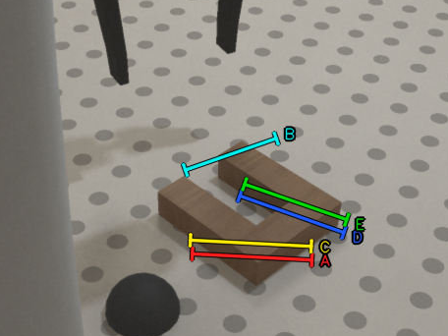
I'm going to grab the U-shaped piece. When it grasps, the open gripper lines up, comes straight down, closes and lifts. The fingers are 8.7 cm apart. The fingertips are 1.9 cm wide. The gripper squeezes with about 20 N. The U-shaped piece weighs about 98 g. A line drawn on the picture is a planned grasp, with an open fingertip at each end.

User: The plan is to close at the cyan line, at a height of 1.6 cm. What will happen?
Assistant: It's held firmly, and lifts cleanly.
